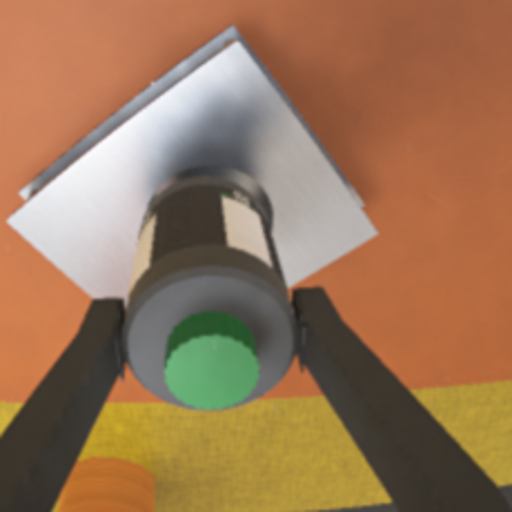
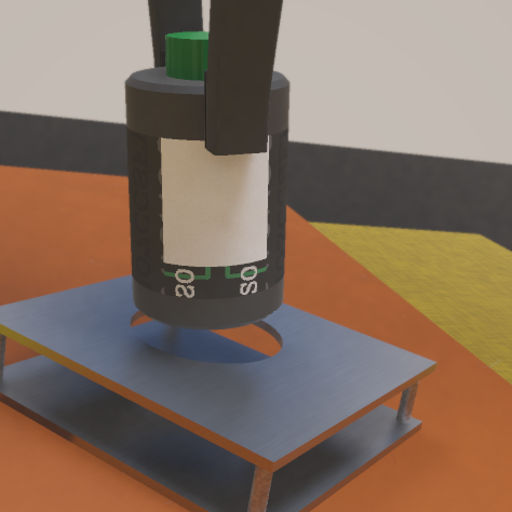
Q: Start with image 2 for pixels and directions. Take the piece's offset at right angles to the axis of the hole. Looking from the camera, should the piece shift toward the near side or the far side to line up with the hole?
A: Far side
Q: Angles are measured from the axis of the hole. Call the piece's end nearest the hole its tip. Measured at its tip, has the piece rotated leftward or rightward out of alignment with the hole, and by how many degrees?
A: Rightward, 8.2°
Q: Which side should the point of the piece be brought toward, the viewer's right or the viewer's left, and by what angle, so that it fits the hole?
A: The viewer's left, 8.2°
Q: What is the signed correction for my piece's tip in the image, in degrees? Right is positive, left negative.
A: -8.2°
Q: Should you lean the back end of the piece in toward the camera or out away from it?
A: away
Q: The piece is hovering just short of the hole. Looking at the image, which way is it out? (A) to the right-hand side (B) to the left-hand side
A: B
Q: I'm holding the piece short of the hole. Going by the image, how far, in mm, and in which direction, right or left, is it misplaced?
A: 1.1 mm, left
